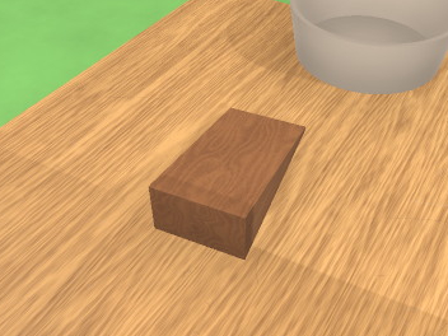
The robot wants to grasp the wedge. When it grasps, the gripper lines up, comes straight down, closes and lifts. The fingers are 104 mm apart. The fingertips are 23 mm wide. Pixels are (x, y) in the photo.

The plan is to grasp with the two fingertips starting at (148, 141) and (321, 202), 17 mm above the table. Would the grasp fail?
No.
